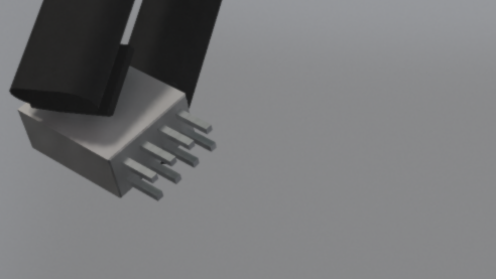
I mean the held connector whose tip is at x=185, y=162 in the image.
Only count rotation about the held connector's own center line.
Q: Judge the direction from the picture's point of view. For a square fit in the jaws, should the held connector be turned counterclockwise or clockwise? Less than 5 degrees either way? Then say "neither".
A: counterclockwise
